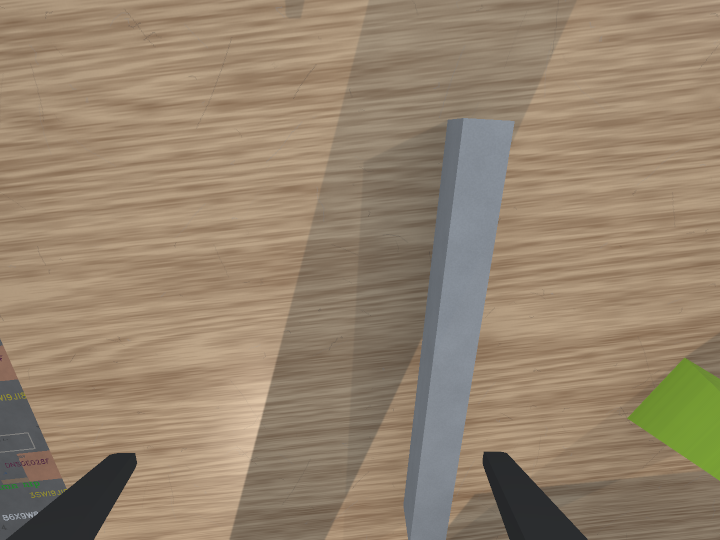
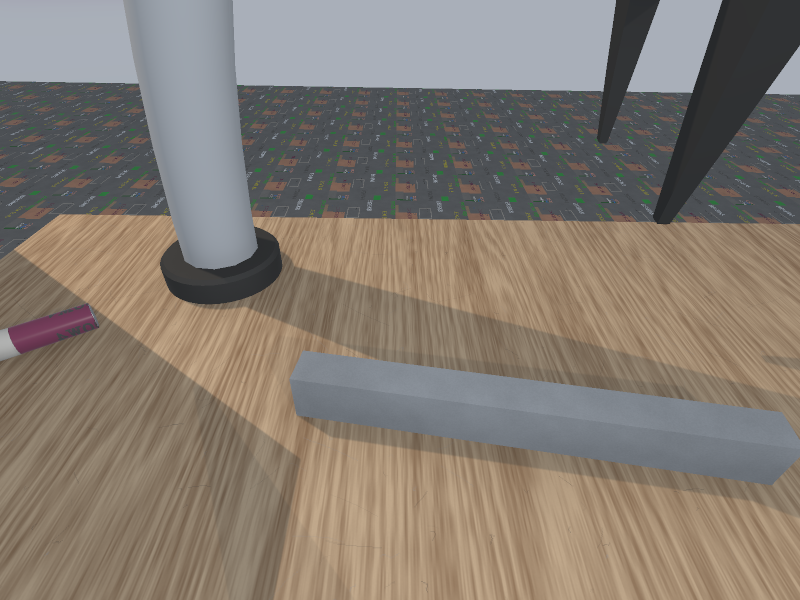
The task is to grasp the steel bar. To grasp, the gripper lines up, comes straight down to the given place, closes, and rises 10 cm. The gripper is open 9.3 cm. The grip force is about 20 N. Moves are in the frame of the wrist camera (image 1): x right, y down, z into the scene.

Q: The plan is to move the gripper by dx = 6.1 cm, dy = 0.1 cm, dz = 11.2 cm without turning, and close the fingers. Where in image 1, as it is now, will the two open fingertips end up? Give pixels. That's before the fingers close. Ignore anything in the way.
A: (362, 364) and (532, 364)

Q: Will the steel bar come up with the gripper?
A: Yes
